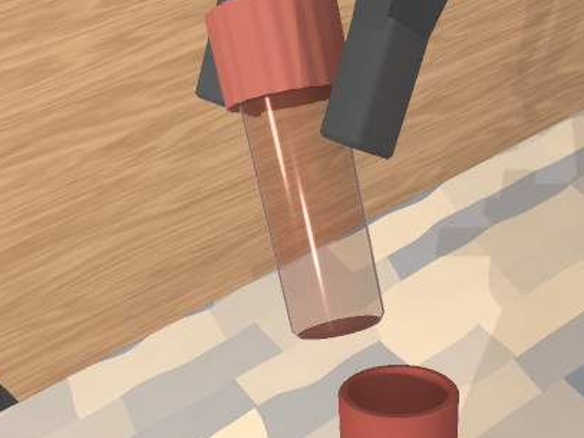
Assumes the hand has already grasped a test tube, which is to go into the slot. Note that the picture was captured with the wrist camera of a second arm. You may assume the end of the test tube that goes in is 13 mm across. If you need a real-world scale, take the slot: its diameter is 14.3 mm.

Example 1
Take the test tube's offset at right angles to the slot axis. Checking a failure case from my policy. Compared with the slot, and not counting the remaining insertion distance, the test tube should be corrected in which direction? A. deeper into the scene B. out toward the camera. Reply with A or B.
B
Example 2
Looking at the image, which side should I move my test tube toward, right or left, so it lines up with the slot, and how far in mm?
Right, 8 mm
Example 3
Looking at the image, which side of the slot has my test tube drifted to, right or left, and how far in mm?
Left, 8 mm
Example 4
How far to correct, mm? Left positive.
-8 mm
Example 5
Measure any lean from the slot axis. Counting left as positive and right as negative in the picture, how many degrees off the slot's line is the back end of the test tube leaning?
10°
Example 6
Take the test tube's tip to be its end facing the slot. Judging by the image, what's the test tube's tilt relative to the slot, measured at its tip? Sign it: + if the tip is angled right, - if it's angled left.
10°
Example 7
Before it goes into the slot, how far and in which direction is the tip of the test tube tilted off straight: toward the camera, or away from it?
10° toward the camera
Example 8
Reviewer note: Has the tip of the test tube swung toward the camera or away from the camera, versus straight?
The tip has swung 10° toward the camera.
